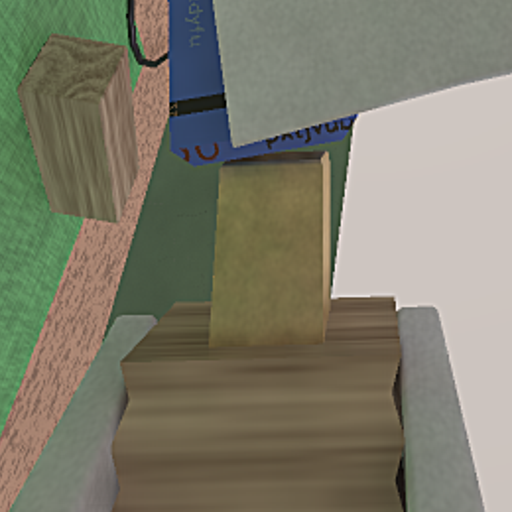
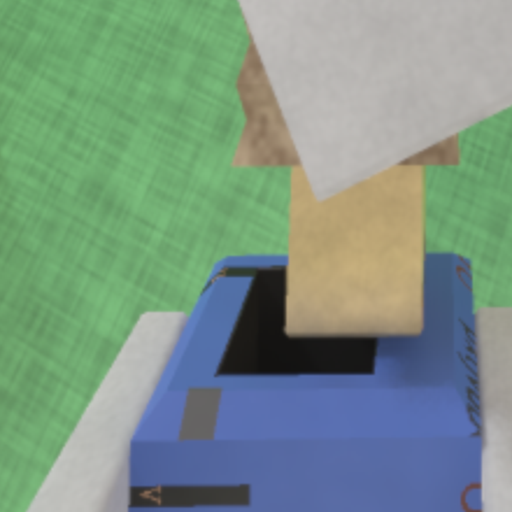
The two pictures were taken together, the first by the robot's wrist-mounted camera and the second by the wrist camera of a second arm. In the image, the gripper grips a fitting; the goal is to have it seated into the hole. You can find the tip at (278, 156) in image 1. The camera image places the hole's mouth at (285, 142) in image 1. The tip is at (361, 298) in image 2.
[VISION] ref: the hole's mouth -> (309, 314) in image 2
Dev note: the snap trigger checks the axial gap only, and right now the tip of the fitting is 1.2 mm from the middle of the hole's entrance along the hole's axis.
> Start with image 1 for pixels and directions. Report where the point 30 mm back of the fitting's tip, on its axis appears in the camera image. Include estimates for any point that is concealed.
(271, 445)

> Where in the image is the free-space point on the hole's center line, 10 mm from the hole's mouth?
(292, 220)

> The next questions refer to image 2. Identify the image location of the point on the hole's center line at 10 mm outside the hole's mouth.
(309, 216)

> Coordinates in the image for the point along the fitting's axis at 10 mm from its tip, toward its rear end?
(363, 195)

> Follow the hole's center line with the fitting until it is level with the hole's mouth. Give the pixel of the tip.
(361, 310)

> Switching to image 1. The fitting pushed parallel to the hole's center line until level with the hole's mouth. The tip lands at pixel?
(277, 146)

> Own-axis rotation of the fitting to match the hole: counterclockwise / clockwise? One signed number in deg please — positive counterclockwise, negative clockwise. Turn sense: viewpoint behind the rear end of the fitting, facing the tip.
0.0

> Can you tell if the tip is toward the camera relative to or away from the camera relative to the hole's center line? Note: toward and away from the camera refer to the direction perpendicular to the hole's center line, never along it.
toward

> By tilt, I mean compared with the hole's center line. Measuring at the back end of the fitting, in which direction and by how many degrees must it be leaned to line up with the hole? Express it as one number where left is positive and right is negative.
-7.2°

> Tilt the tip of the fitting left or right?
Left

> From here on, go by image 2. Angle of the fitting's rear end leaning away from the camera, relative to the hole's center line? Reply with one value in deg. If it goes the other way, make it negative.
7.1

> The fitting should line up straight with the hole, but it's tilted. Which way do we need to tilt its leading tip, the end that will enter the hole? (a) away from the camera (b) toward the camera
a

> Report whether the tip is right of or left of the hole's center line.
right

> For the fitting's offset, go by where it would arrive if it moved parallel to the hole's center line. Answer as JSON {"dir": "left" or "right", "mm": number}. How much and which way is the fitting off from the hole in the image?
{"dir": "right", "mm": 5.6}
